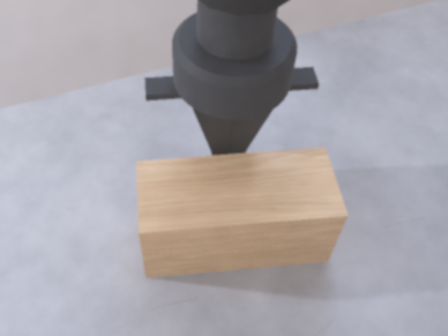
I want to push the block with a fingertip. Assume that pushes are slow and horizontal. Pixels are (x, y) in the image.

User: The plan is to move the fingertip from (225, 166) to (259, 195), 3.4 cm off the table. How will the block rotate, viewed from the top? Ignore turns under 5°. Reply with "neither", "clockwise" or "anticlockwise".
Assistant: clockwise
